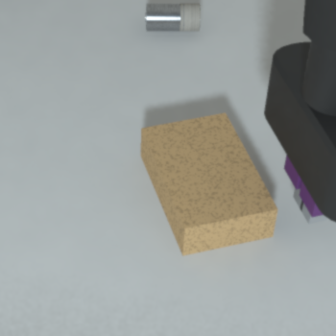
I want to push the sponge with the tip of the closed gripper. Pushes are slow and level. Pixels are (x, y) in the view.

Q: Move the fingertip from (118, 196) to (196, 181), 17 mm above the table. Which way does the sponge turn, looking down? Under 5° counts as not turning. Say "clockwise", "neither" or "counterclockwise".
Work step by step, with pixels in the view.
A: In the view, it goes mostly right.
The center of mass is at (205, 180).
The push's line passes through the center of mass.
Pushing right, through the center of mass, slides it with almost no turn.
Answer: neither
